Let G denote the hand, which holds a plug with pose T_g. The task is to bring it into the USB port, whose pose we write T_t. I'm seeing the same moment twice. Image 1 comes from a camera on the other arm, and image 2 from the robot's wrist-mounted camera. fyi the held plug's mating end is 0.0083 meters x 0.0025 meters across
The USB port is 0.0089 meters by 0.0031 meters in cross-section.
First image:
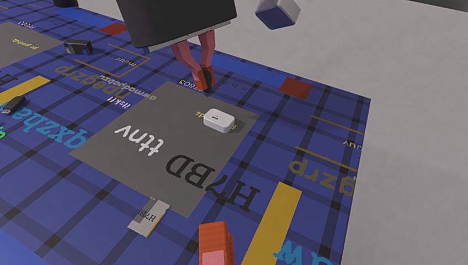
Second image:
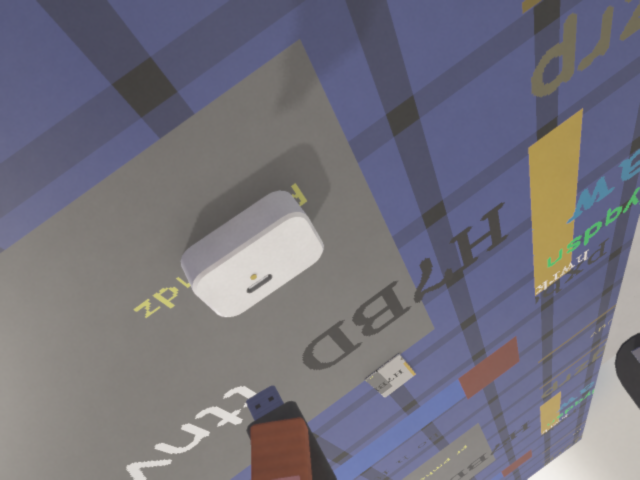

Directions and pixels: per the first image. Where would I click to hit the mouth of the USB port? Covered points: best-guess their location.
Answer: [215, 118]
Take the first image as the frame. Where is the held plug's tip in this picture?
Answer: [206, 95]
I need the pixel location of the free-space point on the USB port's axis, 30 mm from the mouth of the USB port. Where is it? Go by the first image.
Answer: [215, 99]
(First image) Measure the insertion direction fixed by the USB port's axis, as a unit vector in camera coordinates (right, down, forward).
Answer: [-0.08, 0.72, 0.69]
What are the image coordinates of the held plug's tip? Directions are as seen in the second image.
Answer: [260, 393]
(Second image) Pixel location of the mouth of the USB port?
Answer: [259, 283]
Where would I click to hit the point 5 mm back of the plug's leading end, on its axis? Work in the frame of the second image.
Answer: [268, 410]
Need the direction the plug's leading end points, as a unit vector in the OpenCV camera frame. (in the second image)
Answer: [-0.47, -0.63, 0.61]
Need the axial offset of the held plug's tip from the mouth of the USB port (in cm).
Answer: 2.94 cm
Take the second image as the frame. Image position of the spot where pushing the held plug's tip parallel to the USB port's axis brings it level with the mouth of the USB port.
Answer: [219, 310]
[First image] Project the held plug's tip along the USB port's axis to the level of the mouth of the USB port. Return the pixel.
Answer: [206, 114]
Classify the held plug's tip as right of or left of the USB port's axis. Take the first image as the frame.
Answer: left
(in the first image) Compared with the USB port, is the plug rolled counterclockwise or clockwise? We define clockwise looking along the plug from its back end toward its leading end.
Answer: clockwise
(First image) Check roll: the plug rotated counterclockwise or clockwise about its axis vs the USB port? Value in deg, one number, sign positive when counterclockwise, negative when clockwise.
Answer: -11.1
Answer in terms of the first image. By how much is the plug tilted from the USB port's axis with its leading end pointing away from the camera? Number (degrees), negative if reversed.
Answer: 0.0
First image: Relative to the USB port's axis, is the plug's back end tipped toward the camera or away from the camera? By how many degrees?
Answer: 0.0°
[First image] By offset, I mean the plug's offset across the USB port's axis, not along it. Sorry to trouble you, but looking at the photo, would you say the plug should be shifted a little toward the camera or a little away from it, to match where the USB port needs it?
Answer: toward
